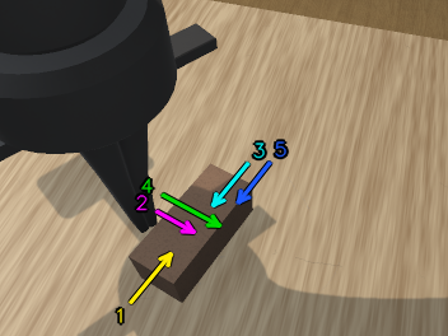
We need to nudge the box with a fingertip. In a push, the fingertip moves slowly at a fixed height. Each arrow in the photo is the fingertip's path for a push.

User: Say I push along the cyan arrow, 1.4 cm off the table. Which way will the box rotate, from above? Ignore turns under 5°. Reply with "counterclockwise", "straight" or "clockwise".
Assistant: straight

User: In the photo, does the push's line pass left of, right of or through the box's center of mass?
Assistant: Through it

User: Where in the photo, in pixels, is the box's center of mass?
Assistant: [196, 230]

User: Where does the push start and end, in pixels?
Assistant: From [247, 163] to [213, 205]
